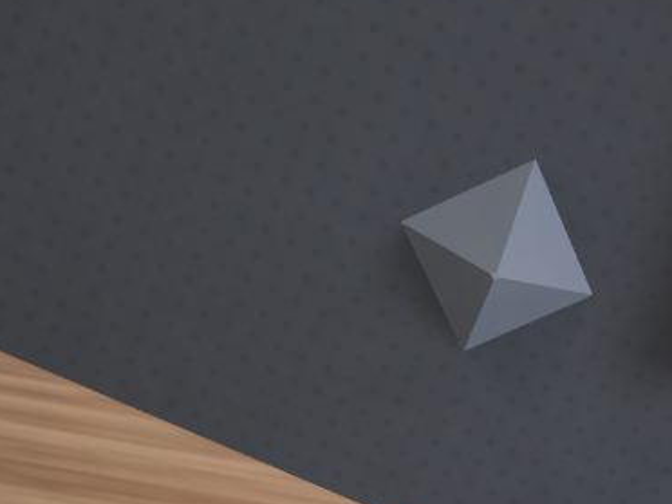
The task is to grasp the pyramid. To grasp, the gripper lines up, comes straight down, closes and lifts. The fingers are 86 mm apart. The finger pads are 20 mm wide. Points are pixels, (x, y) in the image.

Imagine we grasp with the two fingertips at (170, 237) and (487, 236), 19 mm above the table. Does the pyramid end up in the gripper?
No
